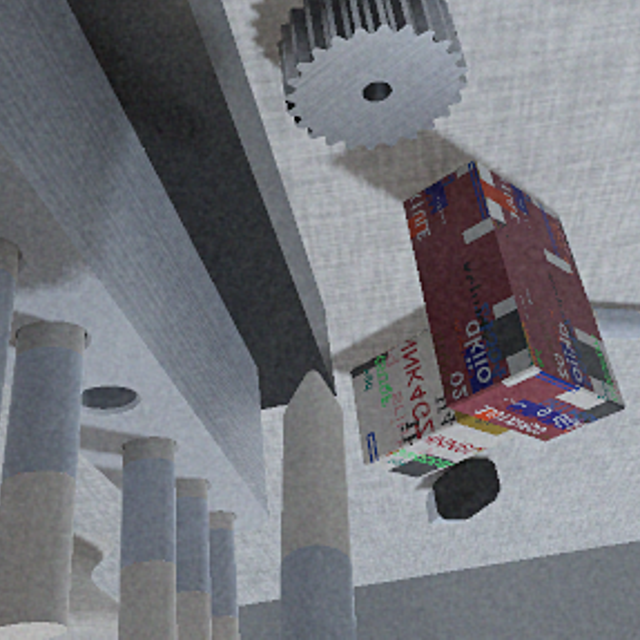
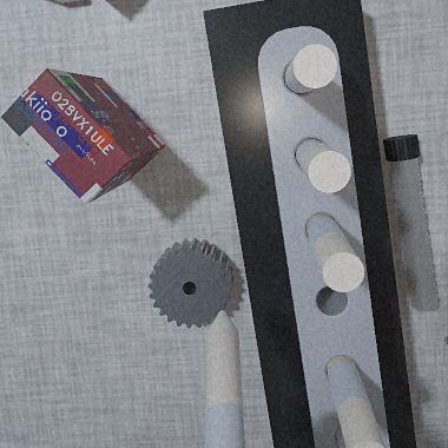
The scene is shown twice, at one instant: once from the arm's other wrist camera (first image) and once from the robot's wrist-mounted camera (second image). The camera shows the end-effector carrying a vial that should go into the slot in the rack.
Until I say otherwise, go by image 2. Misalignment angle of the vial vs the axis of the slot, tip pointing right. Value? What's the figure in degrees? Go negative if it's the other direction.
-3

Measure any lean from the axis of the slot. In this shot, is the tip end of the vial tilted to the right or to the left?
It's tilted to the left.
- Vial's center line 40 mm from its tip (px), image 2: (224, 430)
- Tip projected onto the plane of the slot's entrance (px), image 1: (311, 366)
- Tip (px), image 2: (222, 313)
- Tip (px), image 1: (312, 375)
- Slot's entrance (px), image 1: (106, 400)
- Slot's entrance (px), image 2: (332, 301)
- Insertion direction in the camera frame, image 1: [-0.13, -0.75, 0.65]

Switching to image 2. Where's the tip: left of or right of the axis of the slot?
Left

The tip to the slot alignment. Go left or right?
Right

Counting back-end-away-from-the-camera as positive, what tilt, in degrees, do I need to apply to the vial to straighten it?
-21 degrees

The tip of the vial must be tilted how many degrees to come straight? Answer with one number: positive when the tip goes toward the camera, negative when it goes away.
-21°
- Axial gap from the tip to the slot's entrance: 1.7 mm

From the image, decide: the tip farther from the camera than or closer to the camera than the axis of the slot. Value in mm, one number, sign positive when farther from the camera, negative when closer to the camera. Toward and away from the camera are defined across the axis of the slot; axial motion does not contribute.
+0.8

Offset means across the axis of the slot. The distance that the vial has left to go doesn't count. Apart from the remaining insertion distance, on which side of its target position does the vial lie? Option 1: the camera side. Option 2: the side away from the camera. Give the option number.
2
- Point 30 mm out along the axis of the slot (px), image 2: (349, 348)
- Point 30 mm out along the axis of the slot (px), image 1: (98, 591)
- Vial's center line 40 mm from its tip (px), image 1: (316, 598)
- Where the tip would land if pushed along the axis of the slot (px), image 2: (223, 310)

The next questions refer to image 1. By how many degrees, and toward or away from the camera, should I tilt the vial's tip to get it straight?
21 degrees, toward the camera.

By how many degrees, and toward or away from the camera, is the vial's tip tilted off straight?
21 degrees, away from the camera.
